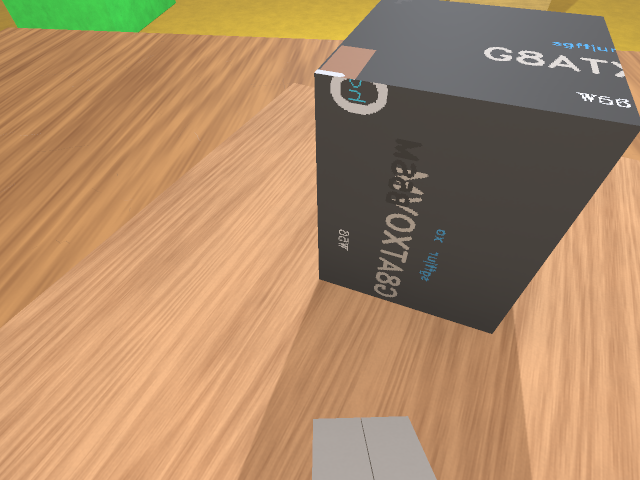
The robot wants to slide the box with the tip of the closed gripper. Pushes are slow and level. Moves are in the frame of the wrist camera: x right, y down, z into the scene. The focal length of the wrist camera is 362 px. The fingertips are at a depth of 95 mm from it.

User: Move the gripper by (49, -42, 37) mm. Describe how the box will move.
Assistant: It slides, and turns counterclockwise by about 25° (seen from above).

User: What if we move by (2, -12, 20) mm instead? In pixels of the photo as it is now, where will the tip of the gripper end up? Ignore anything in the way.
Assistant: (358, 370)

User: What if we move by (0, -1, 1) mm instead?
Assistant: (360, 441)
